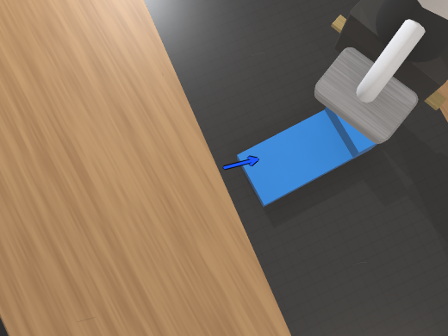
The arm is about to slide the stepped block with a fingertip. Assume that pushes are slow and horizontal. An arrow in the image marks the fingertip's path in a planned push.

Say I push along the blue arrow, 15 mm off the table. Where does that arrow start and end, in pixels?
From (224, 167) to (256, 159)

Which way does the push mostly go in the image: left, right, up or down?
right

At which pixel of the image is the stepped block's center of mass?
(315, 146)

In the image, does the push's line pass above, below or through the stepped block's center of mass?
Through it

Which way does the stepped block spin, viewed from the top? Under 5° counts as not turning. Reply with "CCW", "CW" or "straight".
straight
